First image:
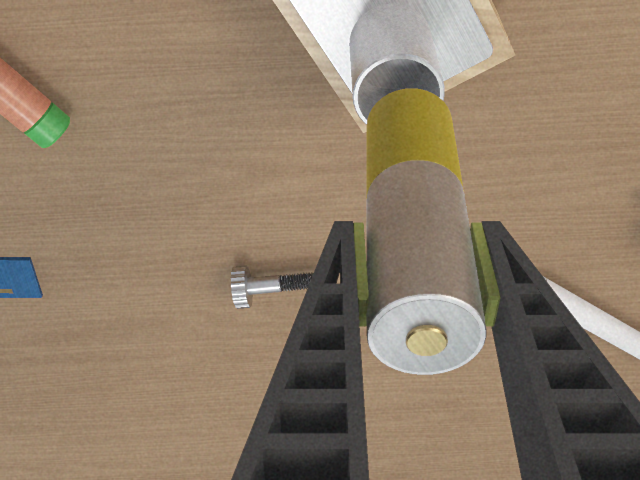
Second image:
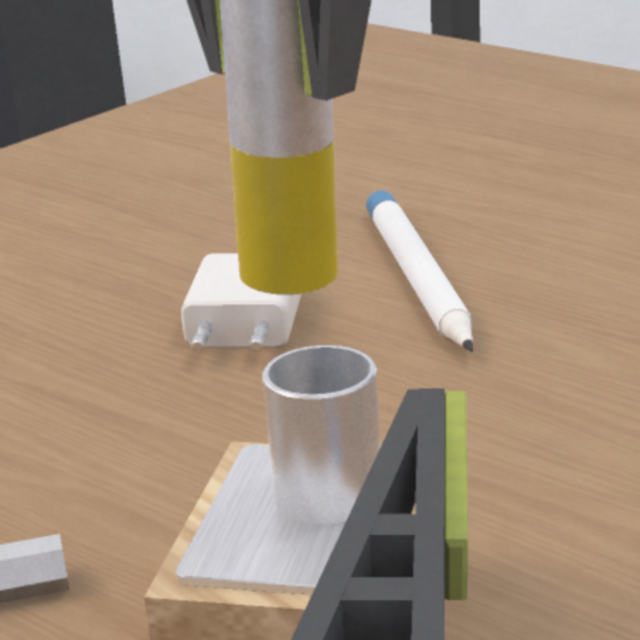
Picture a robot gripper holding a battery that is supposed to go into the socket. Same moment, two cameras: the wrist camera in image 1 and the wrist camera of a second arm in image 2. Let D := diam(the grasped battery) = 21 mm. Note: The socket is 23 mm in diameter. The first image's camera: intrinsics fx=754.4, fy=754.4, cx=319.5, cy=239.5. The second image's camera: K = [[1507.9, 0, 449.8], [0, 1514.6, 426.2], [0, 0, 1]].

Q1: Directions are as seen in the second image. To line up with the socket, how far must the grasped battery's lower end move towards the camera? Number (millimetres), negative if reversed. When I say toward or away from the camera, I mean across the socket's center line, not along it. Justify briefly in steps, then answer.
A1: The second image: tip at (288, 274), socket at (319, 370)
The first image: tip at (409, 125), socket at (398, 96)
Let g be the gap along the axis, d the offset away from the second image's camera, and s the offset to the right in the second image
s ≈ -5.0 mm
In the second image it looks 20.7 mm out along the axis: 0.89 g + 0.45 d = 20.7
In the first image it looks 1.4 mm across the axis (right is positive): 0.59 d - 0.81 s = 1.4
Solving: g = 25.5 mm, d = -4.5 mm
=> -4.5
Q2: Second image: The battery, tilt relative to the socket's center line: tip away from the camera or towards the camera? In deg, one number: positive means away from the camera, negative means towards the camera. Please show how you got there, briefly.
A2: Tip at (288, 274)
50 mm back along its center line: (276, 41)
If it were straight, that would be at (269, 39)
The difference has a component of 2.4 px towards the camera
At about 1.35 px/mm, that's 2.4 / 1.35 = 1.8 mm
Its back end leans asin(1.8 / 50) = 2° that way, so its tip points away from the camera
=> 2
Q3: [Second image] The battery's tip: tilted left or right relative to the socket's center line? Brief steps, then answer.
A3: Tip at (288, 274)
50 mm back along its center line: (276, 41)
If it were straight, that would be at (269, 39)
The difference has a component of 7.7 px right
At about 5.12 px/mm, that's 7.7 / 5.12 = 1.5 mm
Its back end leans asin(1.5 / 50) = 2° that way, so its tip points left
=> left
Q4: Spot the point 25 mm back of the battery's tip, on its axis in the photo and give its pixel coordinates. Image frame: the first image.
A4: (414, 185)
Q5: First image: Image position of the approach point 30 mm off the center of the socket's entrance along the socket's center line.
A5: (408, 157)
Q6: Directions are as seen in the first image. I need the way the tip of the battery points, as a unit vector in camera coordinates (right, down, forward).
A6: [0.05, -0.65, 0.76]
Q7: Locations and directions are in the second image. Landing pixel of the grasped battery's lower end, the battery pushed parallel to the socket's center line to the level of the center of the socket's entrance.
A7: (297, 380)
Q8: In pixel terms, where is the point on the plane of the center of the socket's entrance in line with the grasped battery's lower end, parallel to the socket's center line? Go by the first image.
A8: (400, 75)
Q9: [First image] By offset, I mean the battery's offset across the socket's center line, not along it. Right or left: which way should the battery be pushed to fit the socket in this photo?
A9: It should be pushed to the left.
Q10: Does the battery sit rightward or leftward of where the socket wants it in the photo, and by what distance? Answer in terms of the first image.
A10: Rightward, 1.5 mm
